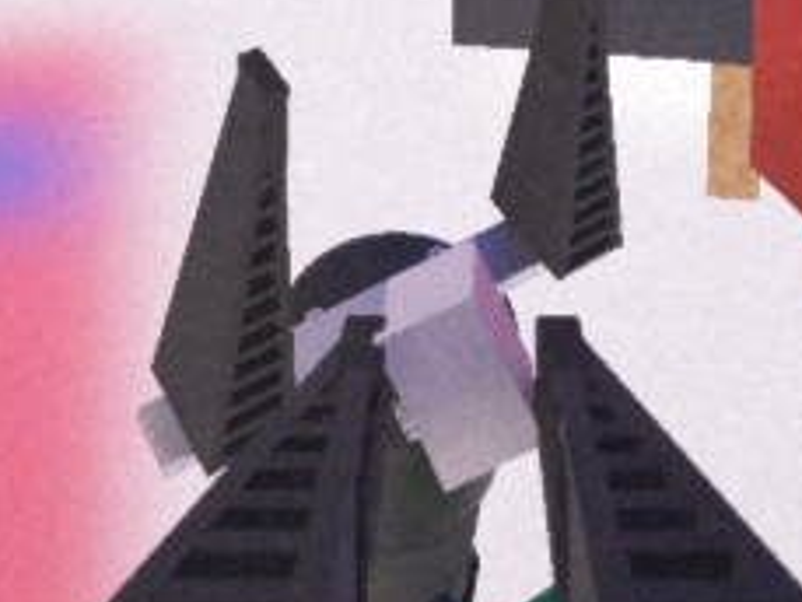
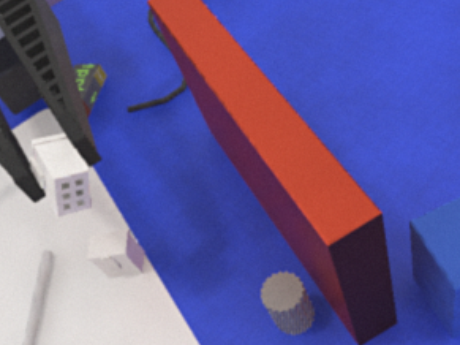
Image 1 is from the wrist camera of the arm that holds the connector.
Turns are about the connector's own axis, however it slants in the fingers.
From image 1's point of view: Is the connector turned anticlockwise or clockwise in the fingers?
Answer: anticlockwise

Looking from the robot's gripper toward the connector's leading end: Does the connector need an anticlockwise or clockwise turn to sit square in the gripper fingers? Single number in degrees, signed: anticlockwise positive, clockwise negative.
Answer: -26
